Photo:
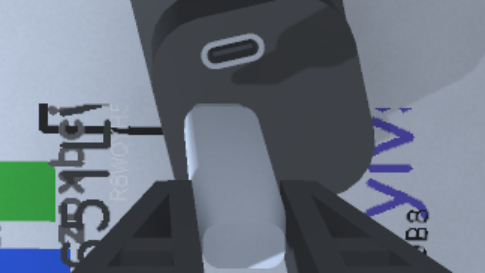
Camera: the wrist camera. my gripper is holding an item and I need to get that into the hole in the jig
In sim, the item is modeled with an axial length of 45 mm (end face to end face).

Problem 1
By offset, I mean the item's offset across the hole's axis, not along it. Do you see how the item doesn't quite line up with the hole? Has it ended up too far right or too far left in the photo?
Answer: It's ended up too far left.
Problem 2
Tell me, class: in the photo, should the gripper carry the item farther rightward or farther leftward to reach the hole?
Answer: It should carry it farther rightward.
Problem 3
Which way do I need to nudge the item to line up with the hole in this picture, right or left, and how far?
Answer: Right, 4.5 mm
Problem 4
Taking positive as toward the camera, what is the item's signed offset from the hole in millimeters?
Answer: -7.4 mm
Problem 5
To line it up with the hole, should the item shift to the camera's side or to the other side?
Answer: the camera's side
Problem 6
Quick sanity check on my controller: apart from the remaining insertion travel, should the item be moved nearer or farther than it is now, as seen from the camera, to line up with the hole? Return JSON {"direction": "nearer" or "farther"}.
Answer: {"direction": "nearer"}
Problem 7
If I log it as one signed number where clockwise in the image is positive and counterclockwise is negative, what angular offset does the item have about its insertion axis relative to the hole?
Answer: 13°
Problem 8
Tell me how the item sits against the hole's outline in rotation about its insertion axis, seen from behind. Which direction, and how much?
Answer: Clockwise, 13 degrees
